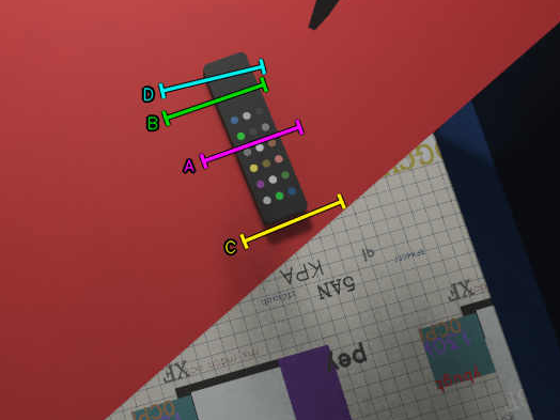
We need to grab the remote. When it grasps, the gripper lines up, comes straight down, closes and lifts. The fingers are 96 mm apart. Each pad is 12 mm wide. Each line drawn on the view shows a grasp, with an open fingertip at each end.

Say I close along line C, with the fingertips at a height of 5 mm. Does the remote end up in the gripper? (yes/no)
no
